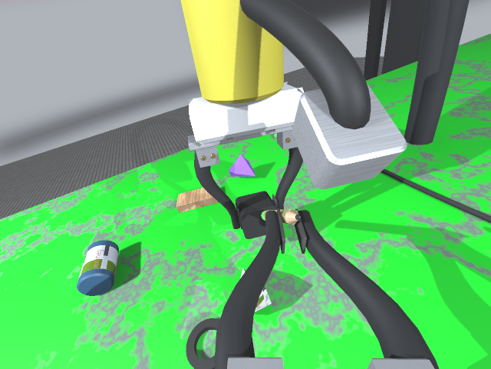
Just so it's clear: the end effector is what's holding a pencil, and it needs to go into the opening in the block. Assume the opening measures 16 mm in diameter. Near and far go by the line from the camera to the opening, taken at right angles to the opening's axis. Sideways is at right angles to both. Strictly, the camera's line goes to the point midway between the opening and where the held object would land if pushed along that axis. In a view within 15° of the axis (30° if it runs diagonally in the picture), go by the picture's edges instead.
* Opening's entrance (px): (267, 220)
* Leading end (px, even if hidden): (266, 215)
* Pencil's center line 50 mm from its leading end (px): (279, 216)
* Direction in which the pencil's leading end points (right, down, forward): [-0.10, 0.13, 0.99]
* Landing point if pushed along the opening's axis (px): (263, 210)
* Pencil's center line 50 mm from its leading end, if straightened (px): (285, 250)
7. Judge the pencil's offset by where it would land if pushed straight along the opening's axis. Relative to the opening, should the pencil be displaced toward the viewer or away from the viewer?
Away from the viewer
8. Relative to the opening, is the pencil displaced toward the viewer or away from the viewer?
Toward the viewer
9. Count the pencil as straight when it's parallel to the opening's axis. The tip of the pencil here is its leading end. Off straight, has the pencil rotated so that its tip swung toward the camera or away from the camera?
Away from the camera
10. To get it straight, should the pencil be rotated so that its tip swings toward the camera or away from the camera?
Toward the camera
